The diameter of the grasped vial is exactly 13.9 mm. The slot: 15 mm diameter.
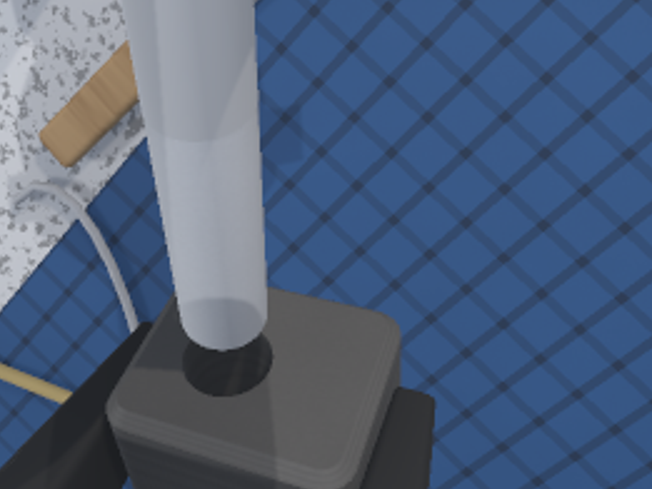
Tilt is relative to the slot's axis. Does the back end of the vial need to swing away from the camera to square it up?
Yes

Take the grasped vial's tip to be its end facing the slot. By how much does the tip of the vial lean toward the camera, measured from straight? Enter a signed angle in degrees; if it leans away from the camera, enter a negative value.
-9°

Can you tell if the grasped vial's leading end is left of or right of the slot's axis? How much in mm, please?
right, 0.9 mm

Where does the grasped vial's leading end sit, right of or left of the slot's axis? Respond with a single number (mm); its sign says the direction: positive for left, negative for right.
-0.9

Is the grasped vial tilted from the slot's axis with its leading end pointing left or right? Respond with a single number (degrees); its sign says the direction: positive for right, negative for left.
-2

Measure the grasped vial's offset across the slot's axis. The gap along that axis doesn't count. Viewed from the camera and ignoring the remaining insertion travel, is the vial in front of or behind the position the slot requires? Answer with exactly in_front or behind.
behind

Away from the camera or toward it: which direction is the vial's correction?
Toward the camera.
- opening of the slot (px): (227, 358)
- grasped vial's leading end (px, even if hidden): (224, 315)
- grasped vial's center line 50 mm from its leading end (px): (197, 79)
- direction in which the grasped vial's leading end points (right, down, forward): [0.06, 0.67, 0.74]
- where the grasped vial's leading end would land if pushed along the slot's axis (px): (230, 345)
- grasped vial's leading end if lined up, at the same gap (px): (221, 328)
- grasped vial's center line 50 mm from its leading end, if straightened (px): (172, 43)
